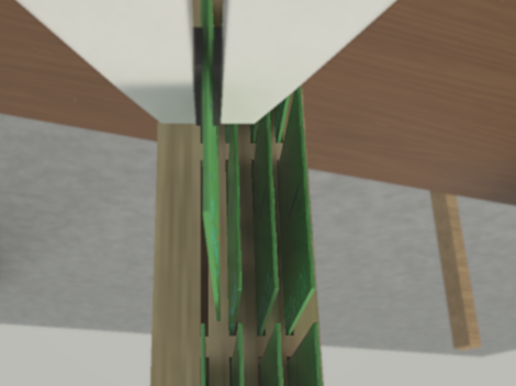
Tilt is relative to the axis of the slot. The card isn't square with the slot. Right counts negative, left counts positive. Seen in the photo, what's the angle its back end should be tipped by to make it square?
-1.8°
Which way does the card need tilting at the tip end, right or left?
Left
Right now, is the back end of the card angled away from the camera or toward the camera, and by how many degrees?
Toward the camera, 1.8 degrees
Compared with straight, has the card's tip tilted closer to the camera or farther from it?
Farther from the camera.
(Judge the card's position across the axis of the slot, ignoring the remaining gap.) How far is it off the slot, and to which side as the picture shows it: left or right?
3.7 mm to the right
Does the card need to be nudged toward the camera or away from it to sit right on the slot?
Away from it
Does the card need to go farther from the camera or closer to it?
Farther from the camera, by 2.2 mm.
